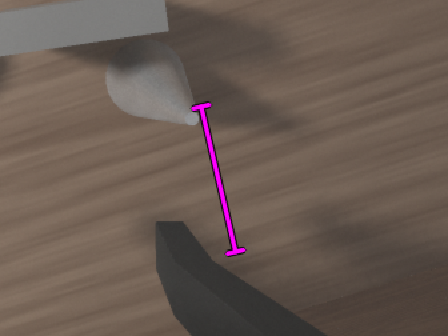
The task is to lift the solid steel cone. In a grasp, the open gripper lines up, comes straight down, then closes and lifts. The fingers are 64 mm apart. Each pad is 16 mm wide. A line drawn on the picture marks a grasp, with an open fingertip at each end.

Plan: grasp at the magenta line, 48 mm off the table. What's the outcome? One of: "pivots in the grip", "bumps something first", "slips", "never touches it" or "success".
bumps something first
